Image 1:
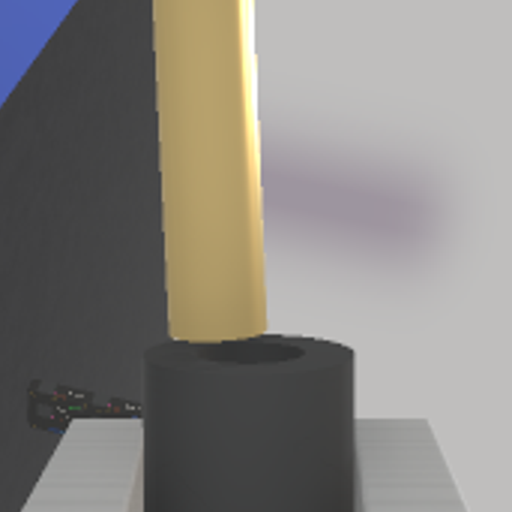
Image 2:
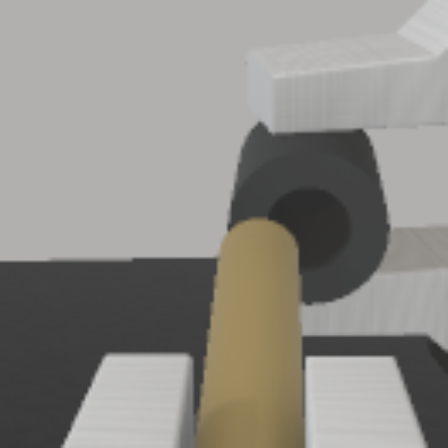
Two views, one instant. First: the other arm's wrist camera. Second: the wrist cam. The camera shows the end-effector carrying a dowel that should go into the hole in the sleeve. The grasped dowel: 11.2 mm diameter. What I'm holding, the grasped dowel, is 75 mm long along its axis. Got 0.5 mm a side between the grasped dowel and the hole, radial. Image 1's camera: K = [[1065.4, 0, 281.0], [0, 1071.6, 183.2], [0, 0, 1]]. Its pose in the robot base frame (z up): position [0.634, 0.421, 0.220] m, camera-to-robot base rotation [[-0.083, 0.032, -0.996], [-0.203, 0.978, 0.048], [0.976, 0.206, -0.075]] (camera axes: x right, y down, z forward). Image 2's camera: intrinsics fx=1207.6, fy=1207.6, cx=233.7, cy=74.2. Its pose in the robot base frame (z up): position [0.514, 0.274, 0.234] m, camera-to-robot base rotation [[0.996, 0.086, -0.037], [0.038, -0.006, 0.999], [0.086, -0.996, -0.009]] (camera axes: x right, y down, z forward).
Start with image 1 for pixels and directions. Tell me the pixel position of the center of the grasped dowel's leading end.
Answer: (218, 331)
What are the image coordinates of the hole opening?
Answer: (249, 352)
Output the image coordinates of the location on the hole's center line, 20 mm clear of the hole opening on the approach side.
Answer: (249, 165)
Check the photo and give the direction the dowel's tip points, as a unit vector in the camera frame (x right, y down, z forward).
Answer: [0.04, 1.00, 0.05]
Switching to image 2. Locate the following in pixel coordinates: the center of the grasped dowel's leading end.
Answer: (258, 256)
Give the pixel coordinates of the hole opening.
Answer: (308, 228)
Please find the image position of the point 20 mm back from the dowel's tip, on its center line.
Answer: (256, 319)
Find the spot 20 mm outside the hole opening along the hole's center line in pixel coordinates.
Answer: (309, 282)
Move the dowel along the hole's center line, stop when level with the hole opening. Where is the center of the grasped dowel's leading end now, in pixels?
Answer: (259, 253)
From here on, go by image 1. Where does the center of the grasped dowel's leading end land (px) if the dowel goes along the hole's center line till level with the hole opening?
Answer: (218, 340)
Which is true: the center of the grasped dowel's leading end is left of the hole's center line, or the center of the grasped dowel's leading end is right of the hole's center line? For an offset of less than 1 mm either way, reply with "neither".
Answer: left
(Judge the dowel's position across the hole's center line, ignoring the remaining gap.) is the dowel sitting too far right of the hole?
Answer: no
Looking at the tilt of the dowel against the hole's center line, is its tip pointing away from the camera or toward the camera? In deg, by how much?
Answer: 1° away
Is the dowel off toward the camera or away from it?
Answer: away
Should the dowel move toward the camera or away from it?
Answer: toward
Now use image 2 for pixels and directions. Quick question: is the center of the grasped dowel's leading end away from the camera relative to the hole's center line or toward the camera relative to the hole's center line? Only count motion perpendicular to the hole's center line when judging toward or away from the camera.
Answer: away
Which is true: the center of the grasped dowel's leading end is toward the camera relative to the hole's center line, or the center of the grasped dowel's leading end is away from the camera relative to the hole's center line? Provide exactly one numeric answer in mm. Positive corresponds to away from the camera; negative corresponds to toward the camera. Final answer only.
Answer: 4
